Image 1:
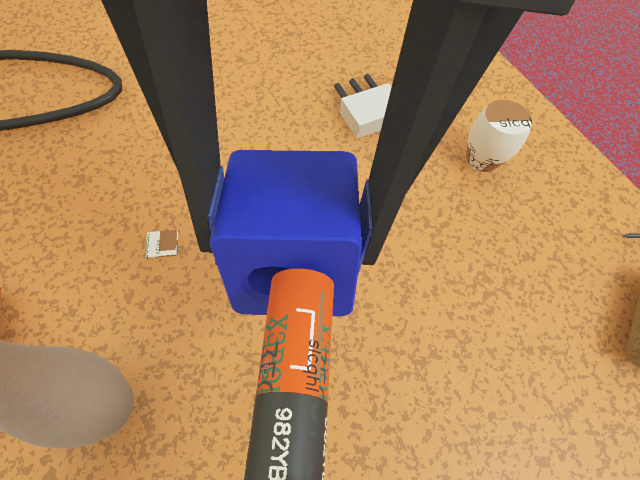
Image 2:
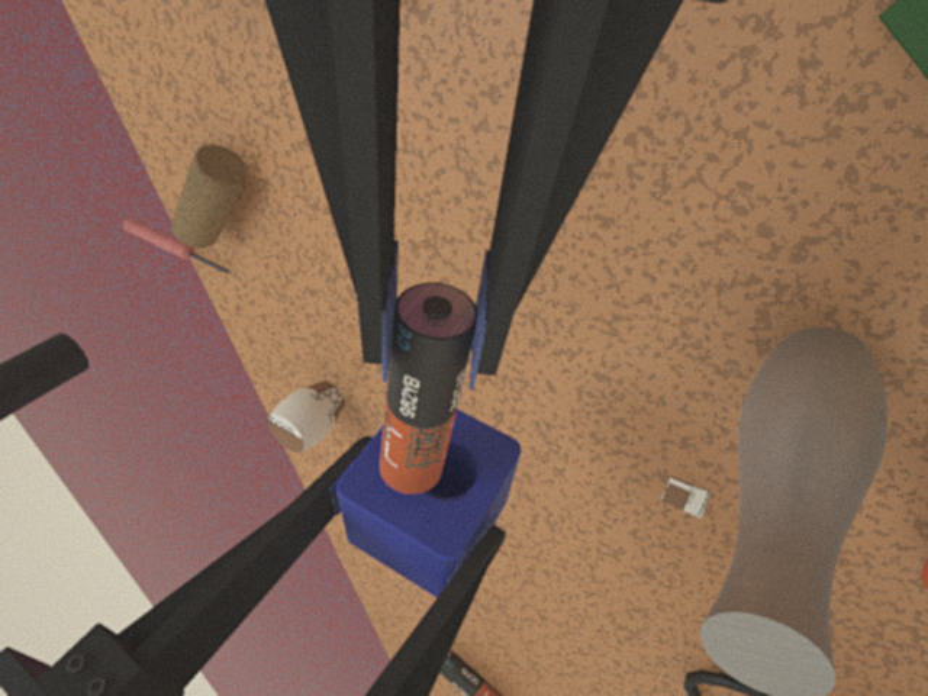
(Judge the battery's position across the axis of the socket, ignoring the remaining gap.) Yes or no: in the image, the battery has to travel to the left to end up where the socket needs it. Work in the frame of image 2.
No

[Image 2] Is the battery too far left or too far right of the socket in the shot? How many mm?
Left, 11.0 mm

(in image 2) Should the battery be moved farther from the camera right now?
Yes

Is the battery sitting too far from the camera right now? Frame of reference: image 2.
No

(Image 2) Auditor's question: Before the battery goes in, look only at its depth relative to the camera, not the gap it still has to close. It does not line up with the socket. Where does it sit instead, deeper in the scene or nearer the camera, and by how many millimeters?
Nearer the camera, 2.2 mm

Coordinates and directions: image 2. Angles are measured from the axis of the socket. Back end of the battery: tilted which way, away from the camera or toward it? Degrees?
Away from the camera, 3°

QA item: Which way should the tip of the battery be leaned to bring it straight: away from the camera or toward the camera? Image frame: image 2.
The tip should be leaned 3° away from the camera.

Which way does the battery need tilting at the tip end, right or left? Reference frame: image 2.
Right
